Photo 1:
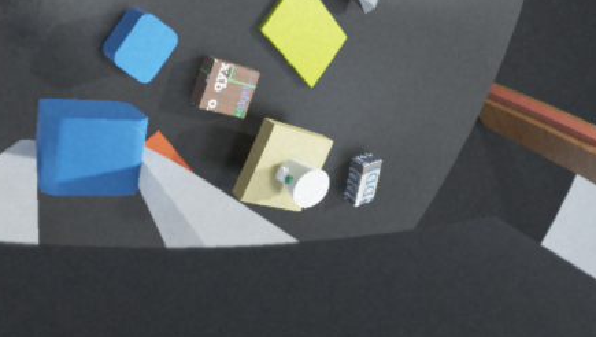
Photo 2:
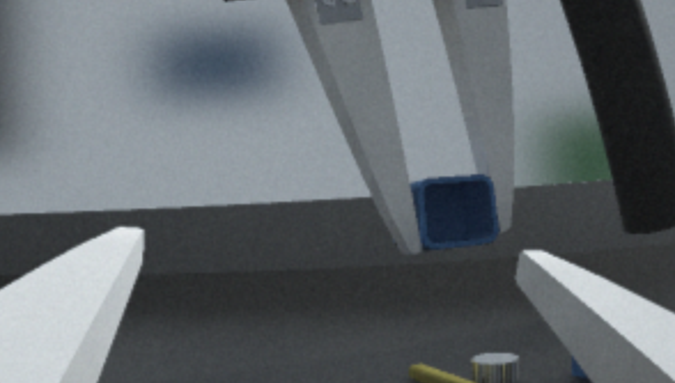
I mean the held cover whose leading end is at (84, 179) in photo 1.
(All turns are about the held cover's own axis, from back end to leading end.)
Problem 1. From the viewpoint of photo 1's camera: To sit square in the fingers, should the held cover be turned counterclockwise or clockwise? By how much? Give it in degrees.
7° clockwise
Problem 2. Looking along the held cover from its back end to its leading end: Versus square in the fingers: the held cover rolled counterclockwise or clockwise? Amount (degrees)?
7° counterclockwise
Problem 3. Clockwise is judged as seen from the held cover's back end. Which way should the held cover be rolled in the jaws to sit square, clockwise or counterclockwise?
Clockwise
